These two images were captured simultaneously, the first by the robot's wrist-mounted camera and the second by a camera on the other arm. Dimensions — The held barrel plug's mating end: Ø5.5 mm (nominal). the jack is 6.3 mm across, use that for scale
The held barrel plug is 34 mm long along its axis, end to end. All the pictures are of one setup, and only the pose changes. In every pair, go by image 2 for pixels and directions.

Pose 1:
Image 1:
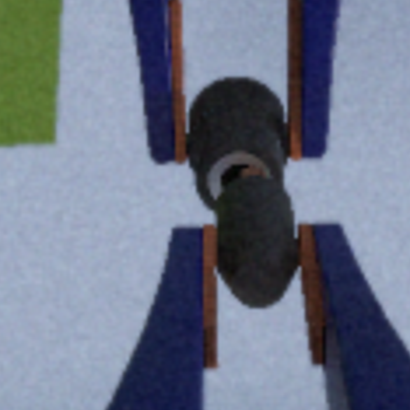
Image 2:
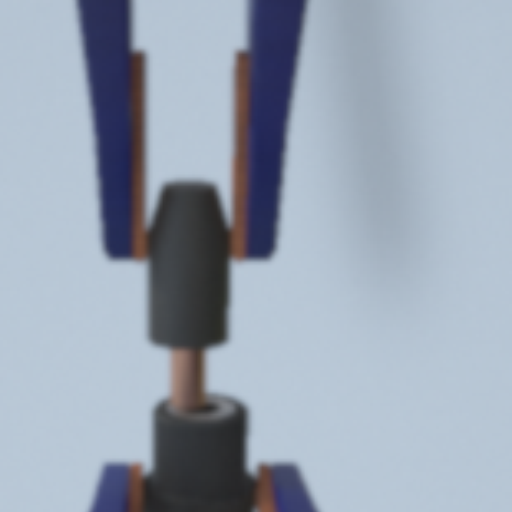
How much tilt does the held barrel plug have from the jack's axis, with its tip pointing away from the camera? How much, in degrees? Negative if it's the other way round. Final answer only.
0.0

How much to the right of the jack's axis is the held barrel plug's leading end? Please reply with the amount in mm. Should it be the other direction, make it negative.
-1.9

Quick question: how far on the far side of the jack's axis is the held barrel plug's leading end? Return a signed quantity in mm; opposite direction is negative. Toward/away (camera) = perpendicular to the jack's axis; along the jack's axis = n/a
-0.3

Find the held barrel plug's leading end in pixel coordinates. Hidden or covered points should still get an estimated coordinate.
[188, 407]

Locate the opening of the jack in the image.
[200, 407]

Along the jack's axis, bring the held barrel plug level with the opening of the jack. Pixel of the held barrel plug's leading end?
[188, 408]

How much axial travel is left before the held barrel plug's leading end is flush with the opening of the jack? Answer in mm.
0.2 mm

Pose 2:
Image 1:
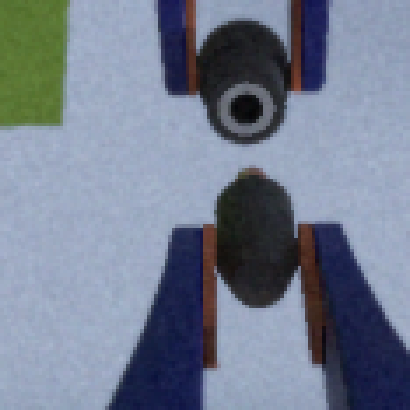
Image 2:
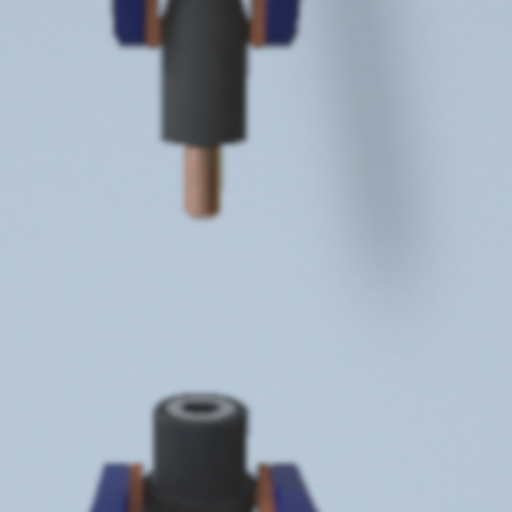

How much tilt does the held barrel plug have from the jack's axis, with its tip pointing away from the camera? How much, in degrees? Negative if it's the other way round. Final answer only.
0.0

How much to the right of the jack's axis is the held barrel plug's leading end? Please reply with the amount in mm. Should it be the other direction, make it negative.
0.0

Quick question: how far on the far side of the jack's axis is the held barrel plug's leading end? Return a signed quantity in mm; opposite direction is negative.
0.0

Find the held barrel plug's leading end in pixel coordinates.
[202, 216]

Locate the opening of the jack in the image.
[200, 407]

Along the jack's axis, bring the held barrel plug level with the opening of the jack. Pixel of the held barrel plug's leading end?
[200, 407]

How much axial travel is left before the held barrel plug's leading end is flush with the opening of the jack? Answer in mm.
29.4 mm

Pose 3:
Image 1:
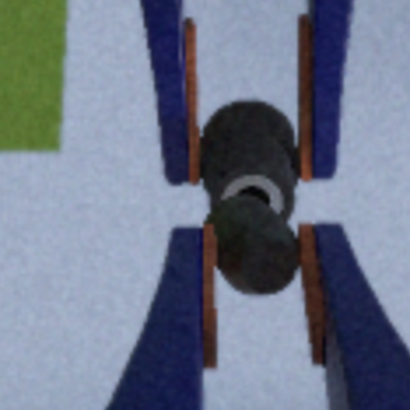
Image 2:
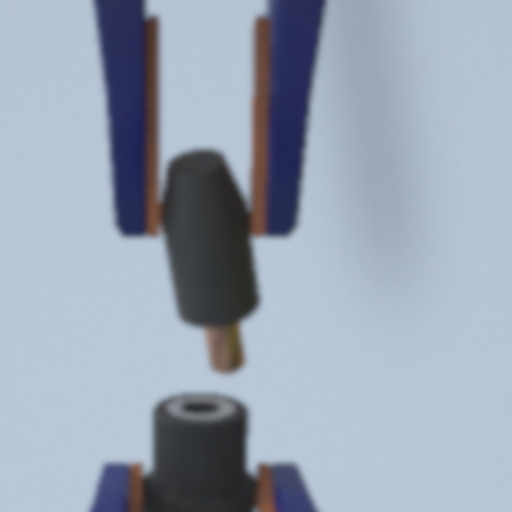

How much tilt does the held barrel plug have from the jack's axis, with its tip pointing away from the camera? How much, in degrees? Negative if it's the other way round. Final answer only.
16.0

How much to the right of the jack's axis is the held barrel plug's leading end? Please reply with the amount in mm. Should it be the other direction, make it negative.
4.1

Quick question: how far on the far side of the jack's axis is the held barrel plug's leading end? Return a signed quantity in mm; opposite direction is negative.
-0.3

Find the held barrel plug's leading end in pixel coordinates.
[228, 367]

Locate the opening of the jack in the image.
[200, 407]

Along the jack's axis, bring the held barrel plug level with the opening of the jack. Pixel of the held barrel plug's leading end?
[227, 408]

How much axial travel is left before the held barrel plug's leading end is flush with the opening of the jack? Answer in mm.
6.6 mm

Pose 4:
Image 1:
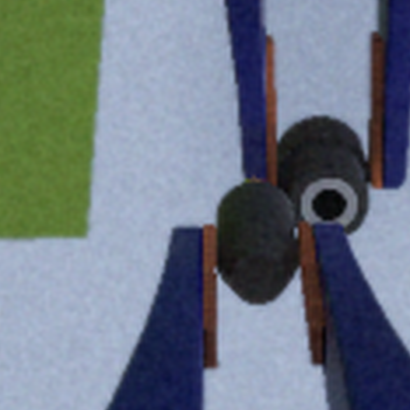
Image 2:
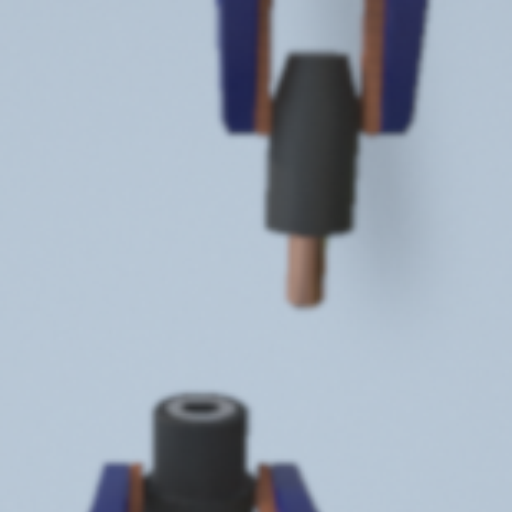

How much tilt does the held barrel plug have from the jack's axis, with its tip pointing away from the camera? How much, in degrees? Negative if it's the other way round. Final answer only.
0.0

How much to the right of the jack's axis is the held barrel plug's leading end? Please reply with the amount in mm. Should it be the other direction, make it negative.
14.8

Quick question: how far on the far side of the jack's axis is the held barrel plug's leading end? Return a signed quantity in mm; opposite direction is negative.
-9.7

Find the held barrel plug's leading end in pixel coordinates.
[304, 305]

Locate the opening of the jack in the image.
[200, 407]

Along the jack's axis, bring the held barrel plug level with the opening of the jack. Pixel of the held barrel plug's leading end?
[299, 432]

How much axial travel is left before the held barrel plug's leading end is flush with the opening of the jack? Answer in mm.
19.1 mm

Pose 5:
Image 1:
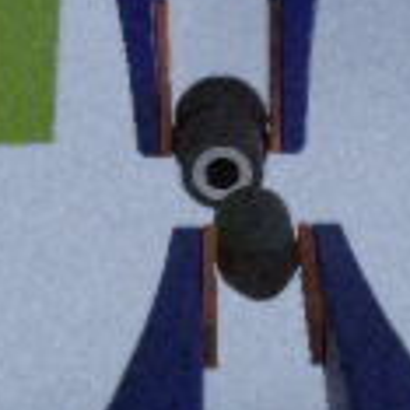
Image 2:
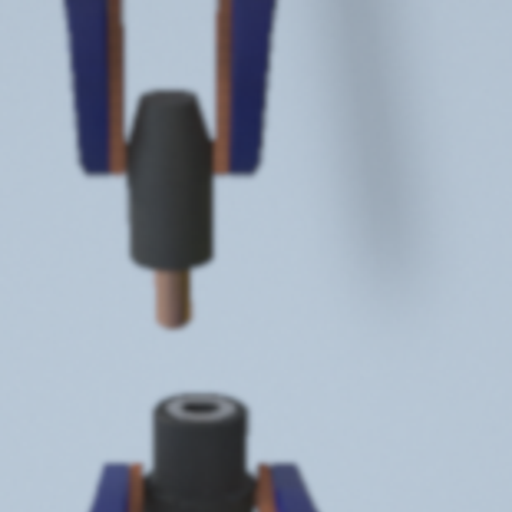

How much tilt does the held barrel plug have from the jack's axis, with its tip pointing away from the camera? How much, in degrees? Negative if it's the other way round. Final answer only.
9.0

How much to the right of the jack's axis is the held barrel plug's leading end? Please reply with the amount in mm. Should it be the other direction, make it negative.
-4.1

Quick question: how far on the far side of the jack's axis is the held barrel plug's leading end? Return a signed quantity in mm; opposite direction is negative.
-1.5

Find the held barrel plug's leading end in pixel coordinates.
[174, 324]

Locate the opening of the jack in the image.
[200, 407]

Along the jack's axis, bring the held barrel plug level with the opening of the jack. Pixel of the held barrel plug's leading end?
[174, 411]

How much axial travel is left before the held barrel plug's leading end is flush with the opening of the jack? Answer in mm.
13.6 mm

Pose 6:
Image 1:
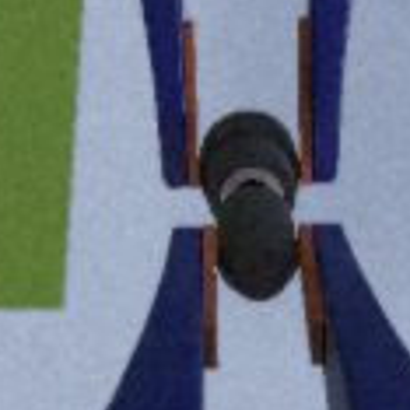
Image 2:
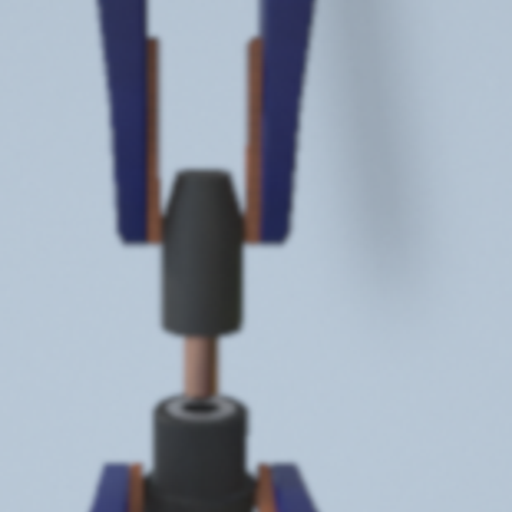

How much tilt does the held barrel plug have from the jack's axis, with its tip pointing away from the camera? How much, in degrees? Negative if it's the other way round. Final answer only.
-0.1

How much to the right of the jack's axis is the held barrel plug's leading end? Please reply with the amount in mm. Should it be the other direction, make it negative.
0.1

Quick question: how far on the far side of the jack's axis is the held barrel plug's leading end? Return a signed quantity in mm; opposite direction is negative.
0.0

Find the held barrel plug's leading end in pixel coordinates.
[201, 396]

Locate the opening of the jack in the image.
[200, 407]

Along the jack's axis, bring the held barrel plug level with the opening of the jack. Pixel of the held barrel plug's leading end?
[201, 407]

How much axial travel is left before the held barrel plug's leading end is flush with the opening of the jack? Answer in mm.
1.9 mm
